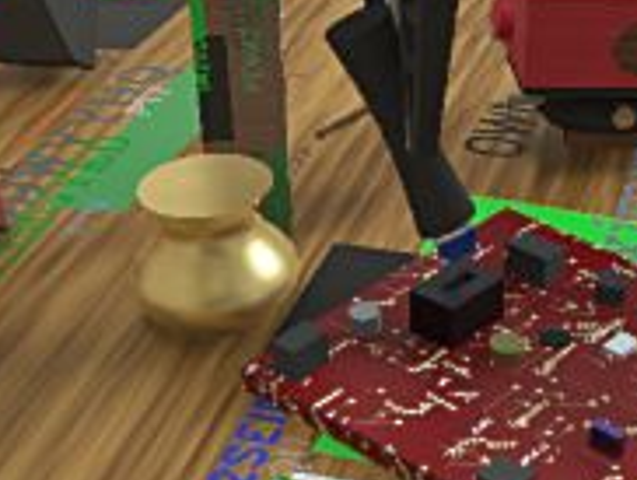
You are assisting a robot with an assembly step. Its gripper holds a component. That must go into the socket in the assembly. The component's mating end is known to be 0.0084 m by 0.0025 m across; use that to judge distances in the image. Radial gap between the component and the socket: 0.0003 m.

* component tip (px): (461, 254)
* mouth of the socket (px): (457, 282)
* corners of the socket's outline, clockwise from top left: (437, 288), (465, 270), (477, 276), (449, 293)
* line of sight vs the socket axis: 57 degrees
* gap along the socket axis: 6.0 mm
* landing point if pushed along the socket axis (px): (460, 279)
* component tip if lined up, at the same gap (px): (458, 256)

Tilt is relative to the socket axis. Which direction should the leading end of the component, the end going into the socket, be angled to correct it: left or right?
left

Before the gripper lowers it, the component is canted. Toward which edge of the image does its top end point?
Left

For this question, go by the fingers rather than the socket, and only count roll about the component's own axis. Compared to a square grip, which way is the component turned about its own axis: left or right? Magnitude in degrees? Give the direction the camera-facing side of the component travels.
Unclear from this view: probably between 33 degrees left and 5 degrees right. I'd look again from closer, or from another side.

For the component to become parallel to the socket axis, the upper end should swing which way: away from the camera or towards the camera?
away

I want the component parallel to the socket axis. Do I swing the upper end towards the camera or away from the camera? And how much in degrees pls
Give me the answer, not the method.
away, 11 degrees

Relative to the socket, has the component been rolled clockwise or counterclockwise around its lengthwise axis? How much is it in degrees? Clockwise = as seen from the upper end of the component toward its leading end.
Can't tell exactly from this view: somewhere between 53 degrees clockwise and 16 degrees clockwise. I'd look again from closer, or from another side.
